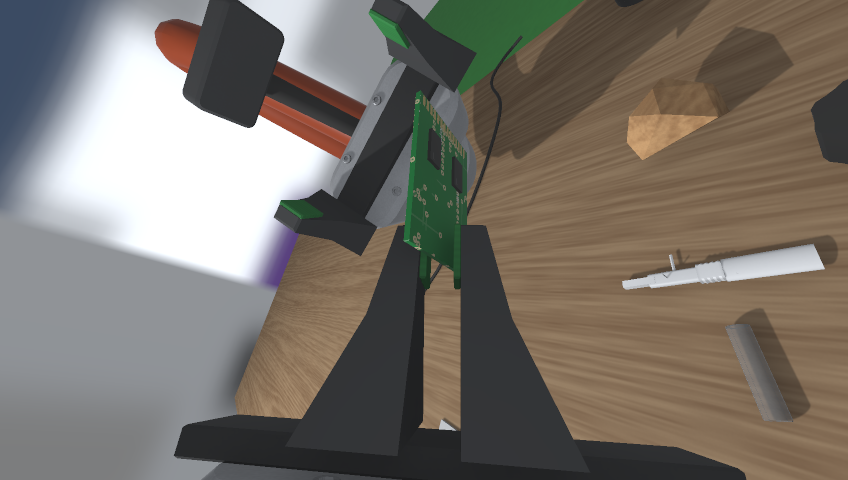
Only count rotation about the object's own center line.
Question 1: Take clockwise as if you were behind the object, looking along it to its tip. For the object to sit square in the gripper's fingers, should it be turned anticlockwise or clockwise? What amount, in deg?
26° clockwise
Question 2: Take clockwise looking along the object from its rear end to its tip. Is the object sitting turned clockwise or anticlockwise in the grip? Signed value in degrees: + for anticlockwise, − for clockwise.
26
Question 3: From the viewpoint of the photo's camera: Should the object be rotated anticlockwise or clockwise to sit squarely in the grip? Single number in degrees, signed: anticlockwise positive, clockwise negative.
-26
